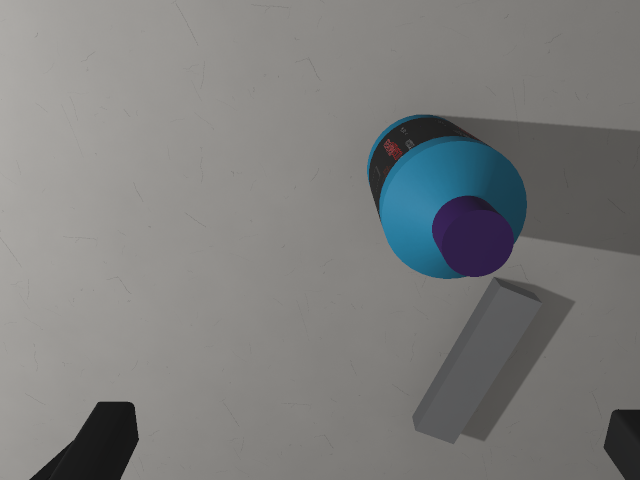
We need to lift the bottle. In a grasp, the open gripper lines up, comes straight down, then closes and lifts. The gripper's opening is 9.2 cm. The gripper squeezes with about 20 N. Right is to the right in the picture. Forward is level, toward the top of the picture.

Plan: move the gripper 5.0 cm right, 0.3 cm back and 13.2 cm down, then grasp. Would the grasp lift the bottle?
Yes.
